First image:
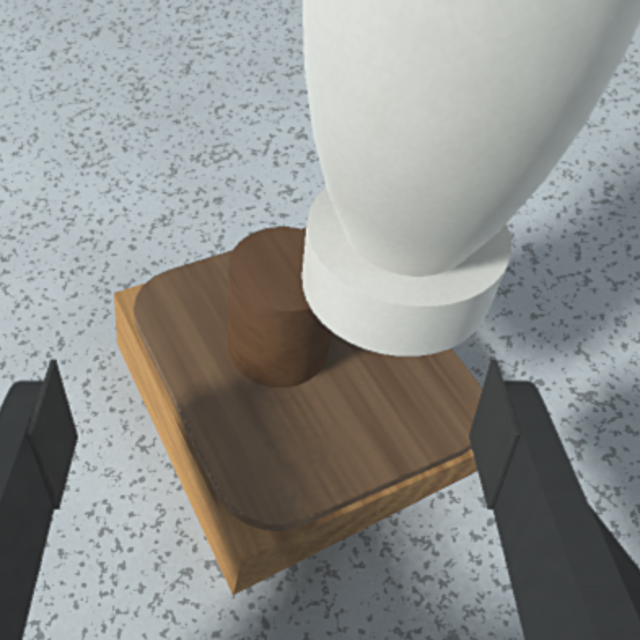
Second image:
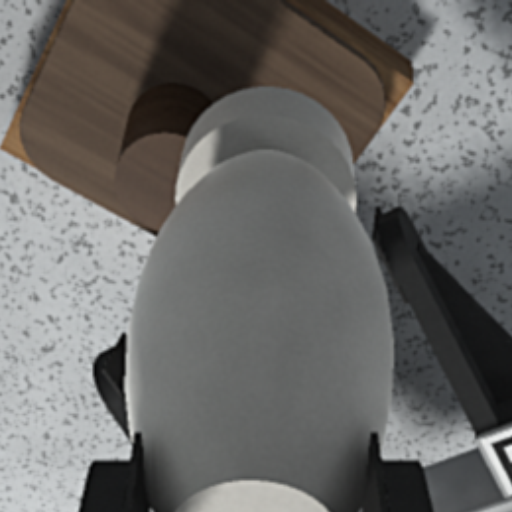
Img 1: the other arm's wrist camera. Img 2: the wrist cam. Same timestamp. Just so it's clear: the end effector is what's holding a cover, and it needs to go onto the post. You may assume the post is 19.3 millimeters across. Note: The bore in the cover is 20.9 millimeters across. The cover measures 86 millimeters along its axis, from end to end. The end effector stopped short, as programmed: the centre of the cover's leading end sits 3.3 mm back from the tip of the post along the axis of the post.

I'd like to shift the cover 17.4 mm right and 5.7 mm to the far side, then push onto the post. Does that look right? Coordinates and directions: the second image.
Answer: Not yet. That move goes the wrong way. Shift the cover 17.4 mm left and 5.7 mm to the far side. Then guide it straight on.
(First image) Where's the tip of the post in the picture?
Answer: (286, 266)
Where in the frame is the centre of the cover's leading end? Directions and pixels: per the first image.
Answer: (395, 283)
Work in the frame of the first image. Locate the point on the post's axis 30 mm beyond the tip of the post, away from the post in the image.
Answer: (301, 108)
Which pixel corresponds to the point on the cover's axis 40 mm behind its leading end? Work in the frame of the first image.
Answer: (455, 40)
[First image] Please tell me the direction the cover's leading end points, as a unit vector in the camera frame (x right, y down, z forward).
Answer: [-0.03, 0.57, 0.82]
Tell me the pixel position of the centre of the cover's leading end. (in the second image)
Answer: (266, 172)
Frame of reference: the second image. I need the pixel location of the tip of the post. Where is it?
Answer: (168, 185)
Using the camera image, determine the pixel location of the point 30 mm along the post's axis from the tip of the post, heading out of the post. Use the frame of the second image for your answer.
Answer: (155, 276)
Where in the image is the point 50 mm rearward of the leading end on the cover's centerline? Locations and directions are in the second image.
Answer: (260, 343)
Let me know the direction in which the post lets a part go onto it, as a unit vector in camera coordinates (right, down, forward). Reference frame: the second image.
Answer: [0.00, -0.70, 0.71]
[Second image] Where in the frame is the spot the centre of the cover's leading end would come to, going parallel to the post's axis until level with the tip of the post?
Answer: (266, 163)
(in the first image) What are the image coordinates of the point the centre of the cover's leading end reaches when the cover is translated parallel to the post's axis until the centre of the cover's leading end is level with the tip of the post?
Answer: (391, 296)
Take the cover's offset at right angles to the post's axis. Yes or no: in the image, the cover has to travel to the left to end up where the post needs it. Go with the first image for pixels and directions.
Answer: Yes
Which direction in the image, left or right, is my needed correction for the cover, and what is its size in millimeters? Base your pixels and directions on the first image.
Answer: Left, 18.1 mm
